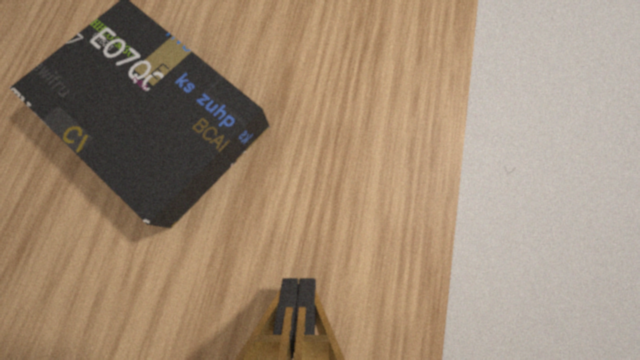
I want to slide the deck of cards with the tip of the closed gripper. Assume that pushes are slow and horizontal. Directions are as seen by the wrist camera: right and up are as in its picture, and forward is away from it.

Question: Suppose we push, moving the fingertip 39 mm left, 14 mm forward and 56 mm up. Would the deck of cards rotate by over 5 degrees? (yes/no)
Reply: yes

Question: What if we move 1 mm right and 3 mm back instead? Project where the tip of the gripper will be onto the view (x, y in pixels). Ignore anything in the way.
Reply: [300, 290]

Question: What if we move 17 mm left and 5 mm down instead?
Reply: [252, 301]

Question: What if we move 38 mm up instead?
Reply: [299, 179]

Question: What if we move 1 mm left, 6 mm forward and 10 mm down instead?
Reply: [297, 307]

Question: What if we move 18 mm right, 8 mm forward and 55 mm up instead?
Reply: [347, 135]

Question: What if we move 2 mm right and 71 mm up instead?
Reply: [306, 85]
